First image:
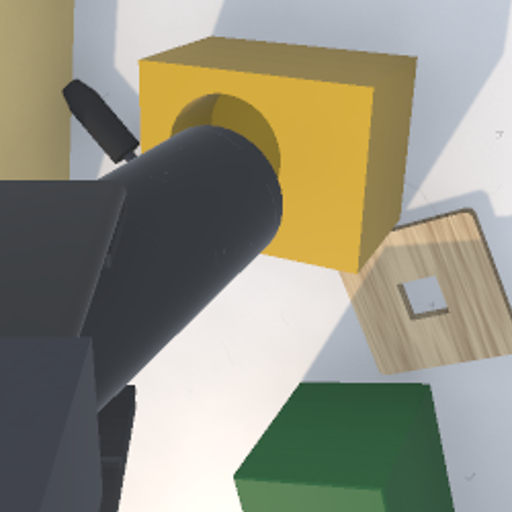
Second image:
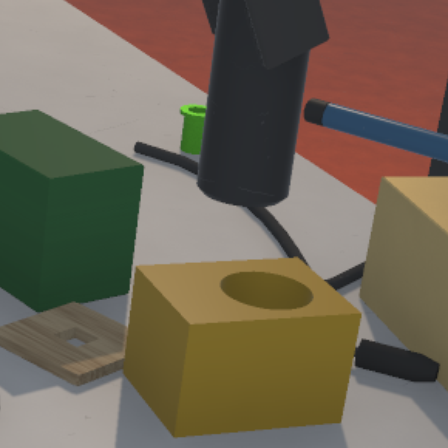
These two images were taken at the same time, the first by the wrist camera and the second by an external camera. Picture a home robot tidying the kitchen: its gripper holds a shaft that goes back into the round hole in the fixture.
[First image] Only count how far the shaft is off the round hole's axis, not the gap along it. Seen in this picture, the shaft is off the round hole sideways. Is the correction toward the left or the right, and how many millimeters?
Toward the left, 17.7 mm
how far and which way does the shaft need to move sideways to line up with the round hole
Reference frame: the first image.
17.7 mm left
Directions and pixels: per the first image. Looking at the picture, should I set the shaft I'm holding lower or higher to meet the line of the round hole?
lower
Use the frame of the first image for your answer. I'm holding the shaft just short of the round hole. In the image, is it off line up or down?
up
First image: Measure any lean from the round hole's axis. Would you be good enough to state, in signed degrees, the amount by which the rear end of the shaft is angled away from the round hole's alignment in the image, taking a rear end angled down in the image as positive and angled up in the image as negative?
+2°
